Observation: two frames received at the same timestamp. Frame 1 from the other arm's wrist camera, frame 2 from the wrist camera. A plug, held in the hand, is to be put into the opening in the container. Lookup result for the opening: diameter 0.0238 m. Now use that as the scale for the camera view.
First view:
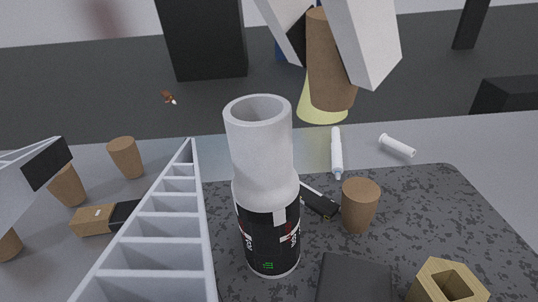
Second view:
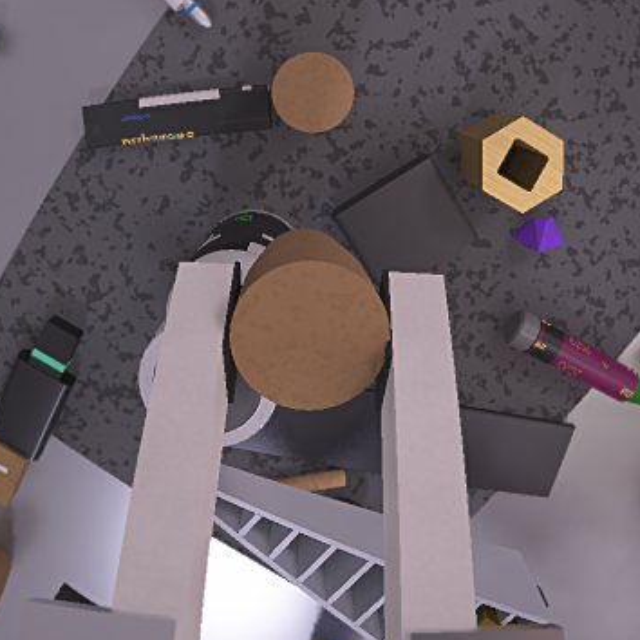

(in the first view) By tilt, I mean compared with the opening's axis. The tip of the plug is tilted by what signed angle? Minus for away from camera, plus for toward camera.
-3°
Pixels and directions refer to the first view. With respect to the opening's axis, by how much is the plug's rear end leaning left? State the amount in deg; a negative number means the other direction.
-1
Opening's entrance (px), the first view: [256, 107]
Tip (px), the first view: [331, 101]
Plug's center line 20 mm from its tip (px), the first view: [336, 55]
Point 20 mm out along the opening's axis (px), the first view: [251, 63]
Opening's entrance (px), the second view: [207, 385]
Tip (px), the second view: [303, 272]
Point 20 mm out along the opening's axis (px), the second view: [191, 429]
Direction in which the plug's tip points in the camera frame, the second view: [-0.04, -0.33, 0.94]
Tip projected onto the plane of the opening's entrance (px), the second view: [303, 271]
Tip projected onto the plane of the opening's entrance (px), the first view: [331, 103]
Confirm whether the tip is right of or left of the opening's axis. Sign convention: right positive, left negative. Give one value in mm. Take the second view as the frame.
13
